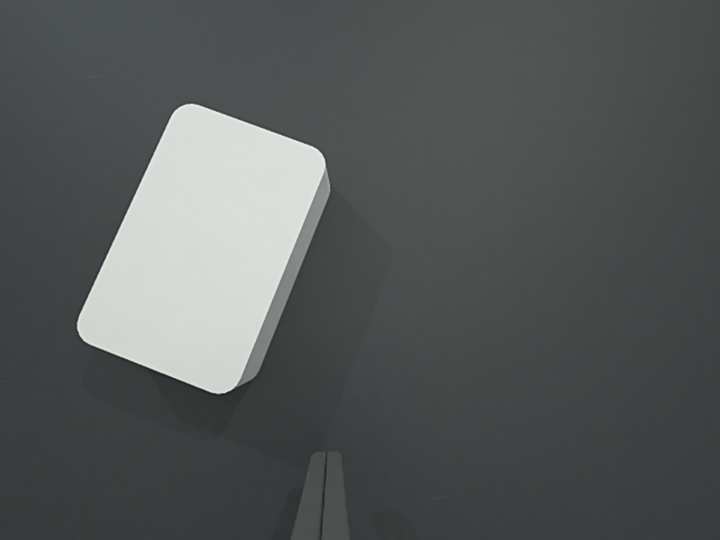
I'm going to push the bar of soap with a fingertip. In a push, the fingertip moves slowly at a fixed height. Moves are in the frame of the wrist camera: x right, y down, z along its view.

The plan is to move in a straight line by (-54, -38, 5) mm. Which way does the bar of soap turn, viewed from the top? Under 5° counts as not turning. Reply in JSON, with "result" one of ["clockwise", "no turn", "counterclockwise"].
{"result": "clockwise"}
